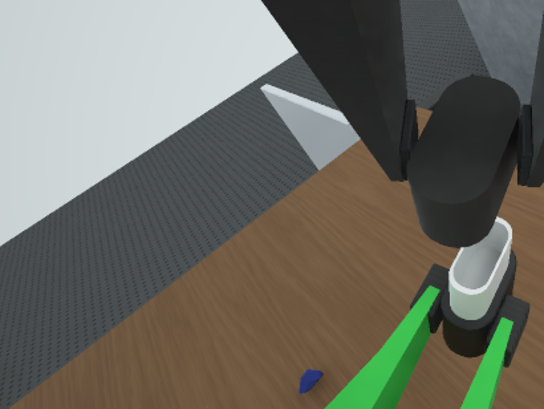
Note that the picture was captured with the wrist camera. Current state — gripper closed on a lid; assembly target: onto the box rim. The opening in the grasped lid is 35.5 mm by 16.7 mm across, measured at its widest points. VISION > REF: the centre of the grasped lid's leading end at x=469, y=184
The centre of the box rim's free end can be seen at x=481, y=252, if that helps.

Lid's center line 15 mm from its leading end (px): x=467, y=154
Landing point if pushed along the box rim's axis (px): x=468, y=268
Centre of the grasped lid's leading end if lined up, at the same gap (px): x=485, y=168
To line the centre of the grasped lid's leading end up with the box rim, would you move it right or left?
Right
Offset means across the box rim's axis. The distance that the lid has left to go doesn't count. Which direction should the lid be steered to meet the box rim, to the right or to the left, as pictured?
It should be steered to the right.
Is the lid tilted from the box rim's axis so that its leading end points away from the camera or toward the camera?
Away
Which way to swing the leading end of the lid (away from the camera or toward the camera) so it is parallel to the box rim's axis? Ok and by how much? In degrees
6.3° toward
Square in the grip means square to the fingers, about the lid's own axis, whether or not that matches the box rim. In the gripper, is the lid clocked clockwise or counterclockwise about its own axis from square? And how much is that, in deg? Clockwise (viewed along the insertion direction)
18.2° clockwise
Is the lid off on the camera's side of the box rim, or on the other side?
the camera's side
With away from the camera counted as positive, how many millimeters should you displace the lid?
6 mm
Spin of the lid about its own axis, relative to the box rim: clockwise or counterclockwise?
Counterclockwise
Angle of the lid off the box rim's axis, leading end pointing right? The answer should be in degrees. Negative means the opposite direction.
+2.6
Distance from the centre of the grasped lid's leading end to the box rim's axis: 8 mm
